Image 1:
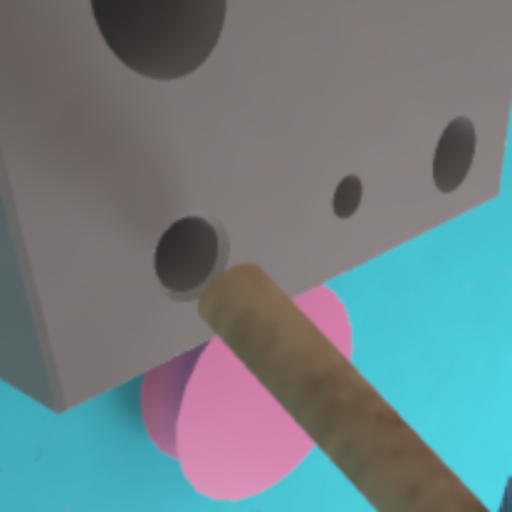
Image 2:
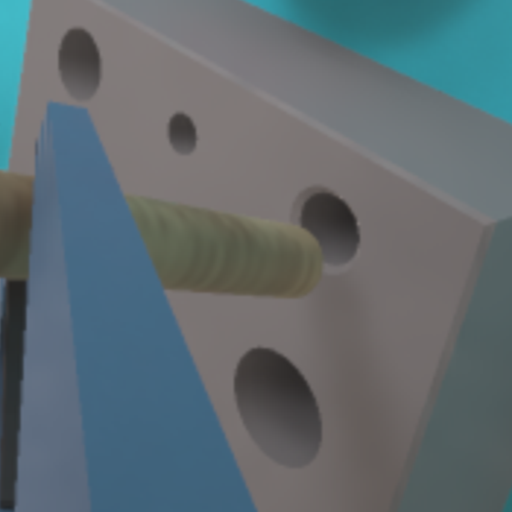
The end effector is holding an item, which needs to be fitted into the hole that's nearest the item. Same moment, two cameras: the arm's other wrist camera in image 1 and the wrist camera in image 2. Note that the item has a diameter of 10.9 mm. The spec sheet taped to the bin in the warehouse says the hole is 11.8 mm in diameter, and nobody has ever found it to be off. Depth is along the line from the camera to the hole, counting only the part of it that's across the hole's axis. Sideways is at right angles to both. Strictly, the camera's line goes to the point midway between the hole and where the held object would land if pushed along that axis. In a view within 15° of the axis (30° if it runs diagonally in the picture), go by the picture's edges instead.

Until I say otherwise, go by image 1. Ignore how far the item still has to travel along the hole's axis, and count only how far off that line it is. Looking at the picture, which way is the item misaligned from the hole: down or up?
Down

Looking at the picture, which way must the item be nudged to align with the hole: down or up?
Up

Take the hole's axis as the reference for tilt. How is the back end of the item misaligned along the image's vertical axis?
Tilted down

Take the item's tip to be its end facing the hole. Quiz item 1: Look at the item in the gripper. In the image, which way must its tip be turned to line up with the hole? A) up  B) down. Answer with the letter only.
B

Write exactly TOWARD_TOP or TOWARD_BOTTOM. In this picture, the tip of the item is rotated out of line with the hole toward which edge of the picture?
TOWARD_TOP

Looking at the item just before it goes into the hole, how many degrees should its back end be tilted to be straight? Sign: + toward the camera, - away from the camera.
+9°

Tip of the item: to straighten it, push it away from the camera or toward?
Away

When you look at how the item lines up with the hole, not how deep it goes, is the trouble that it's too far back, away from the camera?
No

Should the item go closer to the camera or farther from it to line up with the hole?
Farther

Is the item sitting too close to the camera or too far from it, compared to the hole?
Too close
